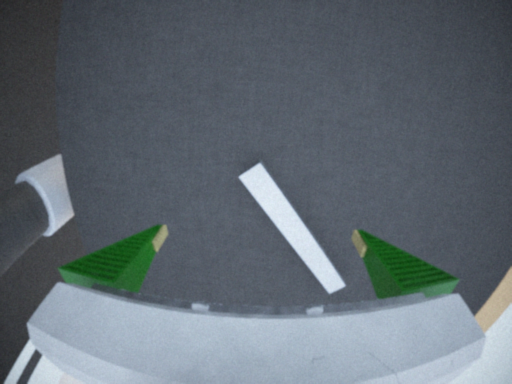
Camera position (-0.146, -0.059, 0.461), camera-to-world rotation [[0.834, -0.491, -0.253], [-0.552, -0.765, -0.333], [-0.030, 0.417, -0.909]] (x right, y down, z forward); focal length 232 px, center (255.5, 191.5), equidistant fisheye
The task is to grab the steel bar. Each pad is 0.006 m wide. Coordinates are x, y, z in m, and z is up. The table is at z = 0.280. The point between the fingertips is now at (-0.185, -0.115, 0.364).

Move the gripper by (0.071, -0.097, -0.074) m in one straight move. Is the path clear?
Yes

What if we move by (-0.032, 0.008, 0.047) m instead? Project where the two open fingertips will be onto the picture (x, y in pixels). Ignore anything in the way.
(86, 296) and (306, 325)

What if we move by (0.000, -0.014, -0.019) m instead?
(192, 228) and (350, 232)
